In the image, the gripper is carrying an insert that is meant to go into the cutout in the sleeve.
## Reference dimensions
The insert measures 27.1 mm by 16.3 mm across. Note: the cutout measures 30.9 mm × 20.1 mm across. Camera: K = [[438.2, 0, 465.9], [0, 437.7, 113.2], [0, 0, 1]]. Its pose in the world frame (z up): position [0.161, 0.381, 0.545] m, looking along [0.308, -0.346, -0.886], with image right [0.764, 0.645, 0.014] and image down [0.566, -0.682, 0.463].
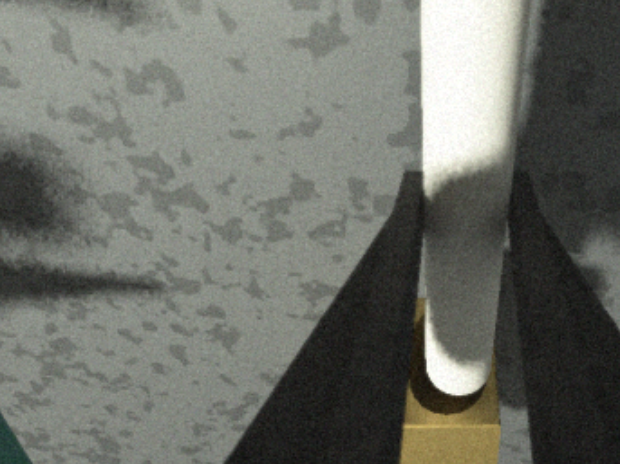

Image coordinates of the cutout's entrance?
(448,353)
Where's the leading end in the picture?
(459,341)
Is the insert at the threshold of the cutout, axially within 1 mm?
no
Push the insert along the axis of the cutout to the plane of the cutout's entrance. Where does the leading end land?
(458,354)
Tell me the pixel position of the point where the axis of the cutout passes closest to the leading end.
(448,340)
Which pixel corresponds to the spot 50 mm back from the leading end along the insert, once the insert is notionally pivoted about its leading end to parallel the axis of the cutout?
(461,187)
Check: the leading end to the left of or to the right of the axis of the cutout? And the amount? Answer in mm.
right, 2.8 mm
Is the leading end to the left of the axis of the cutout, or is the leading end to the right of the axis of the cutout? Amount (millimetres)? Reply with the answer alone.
right, 2.8 mm
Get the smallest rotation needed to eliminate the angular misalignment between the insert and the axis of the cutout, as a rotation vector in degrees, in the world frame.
[-2, -1, 1]
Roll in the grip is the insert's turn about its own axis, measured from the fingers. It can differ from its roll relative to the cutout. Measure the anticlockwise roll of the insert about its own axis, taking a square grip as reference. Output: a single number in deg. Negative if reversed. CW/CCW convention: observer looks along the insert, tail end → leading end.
0
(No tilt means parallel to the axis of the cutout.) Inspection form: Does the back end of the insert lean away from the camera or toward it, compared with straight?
The back end leans 2° toward the camera.
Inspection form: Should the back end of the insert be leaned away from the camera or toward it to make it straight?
The back end should be leaned 2° away from the camera.
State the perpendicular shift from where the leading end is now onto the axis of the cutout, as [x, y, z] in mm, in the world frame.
[-2.2, -1.8, -0.4]
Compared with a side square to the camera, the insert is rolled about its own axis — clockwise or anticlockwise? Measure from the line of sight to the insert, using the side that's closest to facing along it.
anticlockwise
